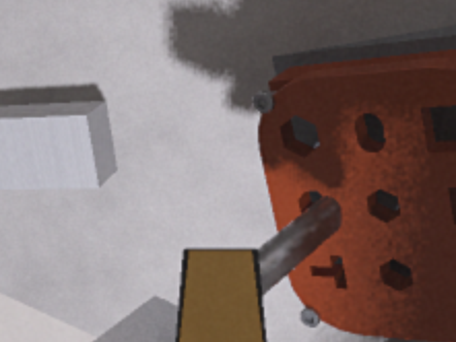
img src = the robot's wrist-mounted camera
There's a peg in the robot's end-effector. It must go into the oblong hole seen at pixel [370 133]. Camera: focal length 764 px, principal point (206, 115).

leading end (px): (329, 213)
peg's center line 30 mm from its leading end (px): (264, 268)
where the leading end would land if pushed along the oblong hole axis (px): (349, 190)
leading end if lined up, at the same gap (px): (351, 153)
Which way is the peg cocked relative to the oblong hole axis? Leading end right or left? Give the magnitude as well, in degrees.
right, 9°
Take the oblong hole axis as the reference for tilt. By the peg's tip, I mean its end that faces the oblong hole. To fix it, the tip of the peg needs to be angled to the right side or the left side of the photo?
It needs to be angled to the left side.
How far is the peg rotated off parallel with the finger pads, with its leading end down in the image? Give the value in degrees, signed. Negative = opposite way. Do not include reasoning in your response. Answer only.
-2
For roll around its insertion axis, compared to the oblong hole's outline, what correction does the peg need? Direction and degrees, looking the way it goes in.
Counterclockwise 14°
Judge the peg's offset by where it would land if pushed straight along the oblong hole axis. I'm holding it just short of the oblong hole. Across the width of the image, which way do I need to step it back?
To the right.
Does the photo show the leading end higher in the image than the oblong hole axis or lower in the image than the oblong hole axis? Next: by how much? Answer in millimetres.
lower, 18.2 mm
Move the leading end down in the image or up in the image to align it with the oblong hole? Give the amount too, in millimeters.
up, 18.2 mm
